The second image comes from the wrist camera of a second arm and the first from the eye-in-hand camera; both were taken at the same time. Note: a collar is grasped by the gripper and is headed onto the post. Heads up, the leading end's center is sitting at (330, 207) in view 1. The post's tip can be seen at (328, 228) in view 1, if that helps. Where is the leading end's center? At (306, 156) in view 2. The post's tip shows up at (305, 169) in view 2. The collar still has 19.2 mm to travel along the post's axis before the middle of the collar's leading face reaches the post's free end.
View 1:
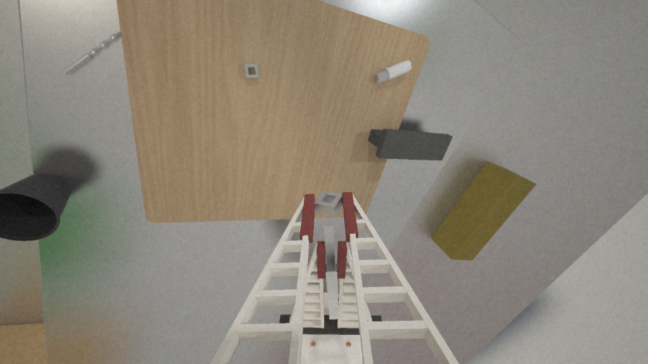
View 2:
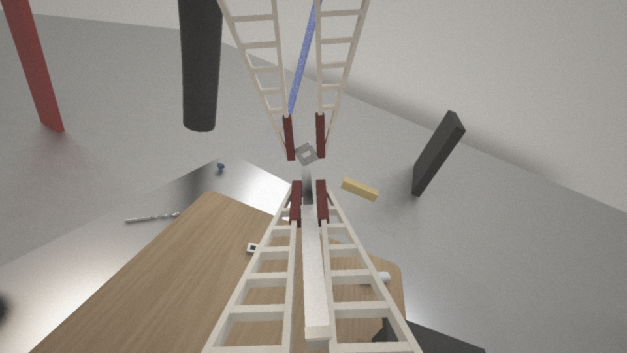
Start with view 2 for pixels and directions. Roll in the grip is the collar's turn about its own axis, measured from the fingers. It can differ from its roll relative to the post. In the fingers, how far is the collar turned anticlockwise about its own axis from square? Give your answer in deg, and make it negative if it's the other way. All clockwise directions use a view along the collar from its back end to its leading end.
-25.0
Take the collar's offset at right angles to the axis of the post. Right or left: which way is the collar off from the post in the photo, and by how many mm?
Right, 2 mm
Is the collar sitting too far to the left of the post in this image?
No
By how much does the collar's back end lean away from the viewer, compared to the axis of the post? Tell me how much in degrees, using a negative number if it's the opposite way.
2.8
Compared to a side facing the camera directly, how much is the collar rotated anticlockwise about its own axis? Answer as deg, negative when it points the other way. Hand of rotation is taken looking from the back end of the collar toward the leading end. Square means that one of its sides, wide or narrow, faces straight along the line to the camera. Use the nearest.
-15.6
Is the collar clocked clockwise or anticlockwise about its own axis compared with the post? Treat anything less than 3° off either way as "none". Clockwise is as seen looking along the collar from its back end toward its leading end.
Clockwise
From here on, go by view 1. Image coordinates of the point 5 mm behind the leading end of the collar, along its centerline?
(329, 201)
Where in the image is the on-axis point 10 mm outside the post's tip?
(328, 218)
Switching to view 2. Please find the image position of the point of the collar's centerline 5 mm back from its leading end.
(306, 153)
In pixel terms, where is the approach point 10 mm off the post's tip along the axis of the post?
(305, 162)
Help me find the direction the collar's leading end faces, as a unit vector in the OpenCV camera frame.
[0.13, 0.53, -0.84]
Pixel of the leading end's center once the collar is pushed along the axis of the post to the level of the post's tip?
(308, 169)
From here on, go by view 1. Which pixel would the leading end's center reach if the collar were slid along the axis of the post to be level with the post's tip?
(331, 228)
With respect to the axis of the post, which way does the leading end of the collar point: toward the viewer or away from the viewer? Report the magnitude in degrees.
Toward, 3.0°
